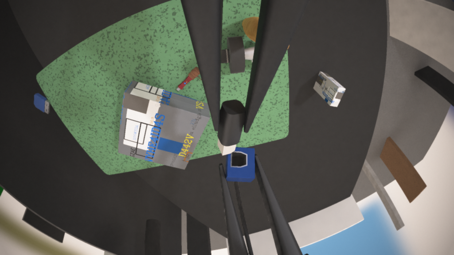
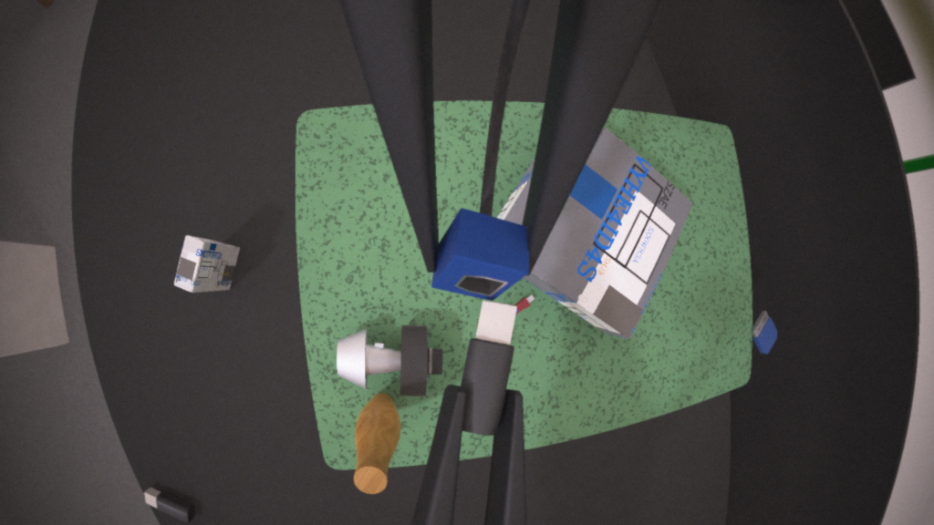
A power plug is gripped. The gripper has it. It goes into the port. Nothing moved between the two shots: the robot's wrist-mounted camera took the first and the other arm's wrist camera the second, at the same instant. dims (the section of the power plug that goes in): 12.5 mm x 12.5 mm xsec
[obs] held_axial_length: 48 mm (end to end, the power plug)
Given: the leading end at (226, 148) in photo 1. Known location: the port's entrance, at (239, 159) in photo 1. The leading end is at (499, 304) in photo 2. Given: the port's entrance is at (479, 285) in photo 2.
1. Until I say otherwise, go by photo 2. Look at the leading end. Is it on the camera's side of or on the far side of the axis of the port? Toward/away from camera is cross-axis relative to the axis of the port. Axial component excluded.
Far side
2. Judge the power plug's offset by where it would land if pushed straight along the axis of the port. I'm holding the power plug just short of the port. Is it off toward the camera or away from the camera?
It's off away from the camera.
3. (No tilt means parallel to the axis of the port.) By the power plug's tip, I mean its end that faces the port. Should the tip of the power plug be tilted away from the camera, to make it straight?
Yes
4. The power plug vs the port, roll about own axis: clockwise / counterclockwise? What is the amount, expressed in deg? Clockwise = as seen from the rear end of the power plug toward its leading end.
23 deg counterclockwise
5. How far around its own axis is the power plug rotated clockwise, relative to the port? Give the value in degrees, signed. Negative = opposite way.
-23
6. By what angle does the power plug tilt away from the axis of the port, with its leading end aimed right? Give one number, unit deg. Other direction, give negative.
+7
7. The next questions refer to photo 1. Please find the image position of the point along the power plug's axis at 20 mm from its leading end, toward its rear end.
(229, 133)
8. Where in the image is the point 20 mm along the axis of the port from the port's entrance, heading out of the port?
(243, 151)
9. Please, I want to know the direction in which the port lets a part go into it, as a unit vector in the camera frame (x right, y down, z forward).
[-0.09, 0.46, 0.88]
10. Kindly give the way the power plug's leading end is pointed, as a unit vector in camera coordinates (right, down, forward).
[-0.11, 0.70, 0.71]
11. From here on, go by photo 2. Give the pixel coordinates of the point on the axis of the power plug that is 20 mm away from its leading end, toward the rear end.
(489, 357)
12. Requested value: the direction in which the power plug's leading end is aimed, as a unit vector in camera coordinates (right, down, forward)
[0.20, -0.96, 0.18]
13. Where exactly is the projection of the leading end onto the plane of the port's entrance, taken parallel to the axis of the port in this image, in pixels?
(500, 299)
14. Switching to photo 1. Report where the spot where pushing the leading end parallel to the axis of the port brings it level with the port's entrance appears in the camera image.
(226, 149)
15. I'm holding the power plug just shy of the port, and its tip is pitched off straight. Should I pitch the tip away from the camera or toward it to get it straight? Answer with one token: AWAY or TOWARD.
AWAY
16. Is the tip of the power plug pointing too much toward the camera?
Yes
